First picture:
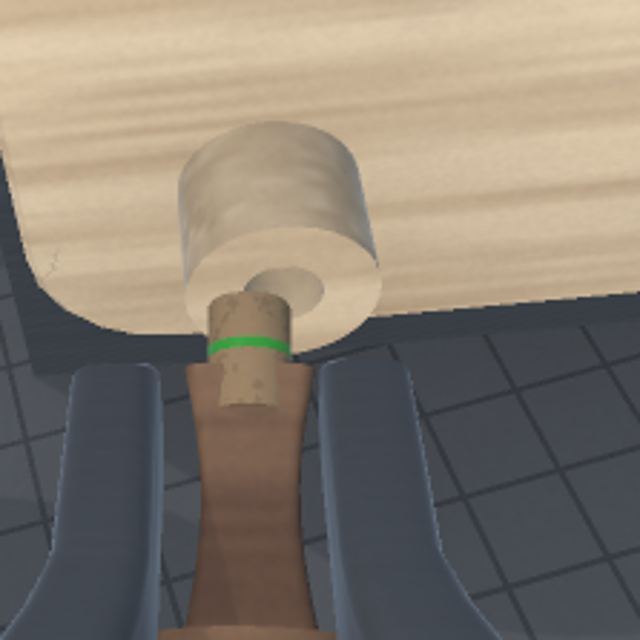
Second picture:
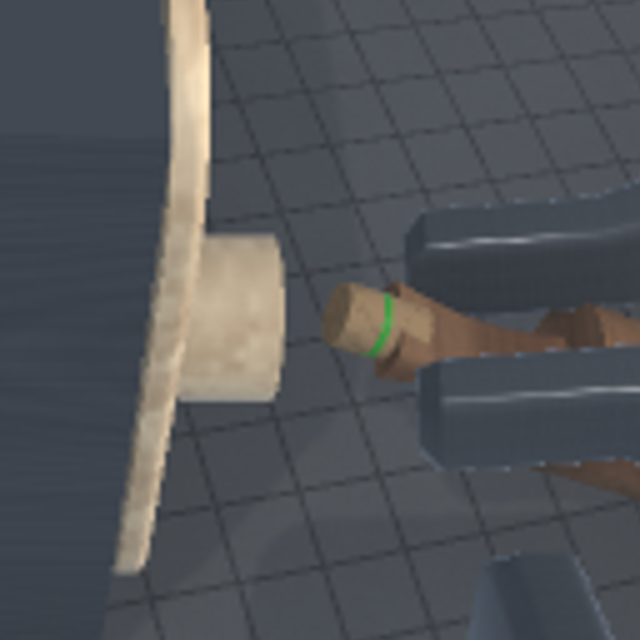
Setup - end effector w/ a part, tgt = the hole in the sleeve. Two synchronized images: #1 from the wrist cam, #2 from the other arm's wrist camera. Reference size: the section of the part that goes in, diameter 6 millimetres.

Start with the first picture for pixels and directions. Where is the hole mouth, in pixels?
[283, 293]

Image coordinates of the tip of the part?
[249, 305]

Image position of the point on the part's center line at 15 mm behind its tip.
[250, 513]

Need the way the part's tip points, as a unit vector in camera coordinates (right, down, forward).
[0.03, -0.89, 0.46]

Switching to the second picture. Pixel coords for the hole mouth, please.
[270, 318]

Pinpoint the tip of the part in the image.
[336, 313]

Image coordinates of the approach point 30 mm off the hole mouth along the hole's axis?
[580, 323]

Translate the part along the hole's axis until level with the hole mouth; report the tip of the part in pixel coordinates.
[280, 312]

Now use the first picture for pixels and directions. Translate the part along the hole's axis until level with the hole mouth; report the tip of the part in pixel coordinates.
[243, 254]

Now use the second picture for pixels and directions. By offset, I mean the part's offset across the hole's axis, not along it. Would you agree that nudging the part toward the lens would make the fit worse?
Yes

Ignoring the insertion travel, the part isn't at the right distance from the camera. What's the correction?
Move it farther from the camera.

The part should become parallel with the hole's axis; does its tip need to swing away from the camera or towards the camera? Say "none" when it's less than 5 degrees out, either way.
Away

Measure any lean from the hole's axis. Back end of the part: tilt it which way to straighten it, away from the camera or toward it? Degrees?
Toward the camera, 12°

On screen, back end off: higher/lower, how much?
Lower, 15°

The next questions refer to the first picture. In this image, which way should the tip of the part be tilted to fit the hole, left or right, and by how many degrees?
Left, 6 degrees

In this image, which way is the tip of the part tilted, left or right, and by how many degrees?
Right, 6 degrees

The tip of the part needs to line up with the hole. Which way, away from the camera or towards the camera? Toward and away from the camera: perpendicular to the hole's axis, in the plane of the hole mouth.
Away
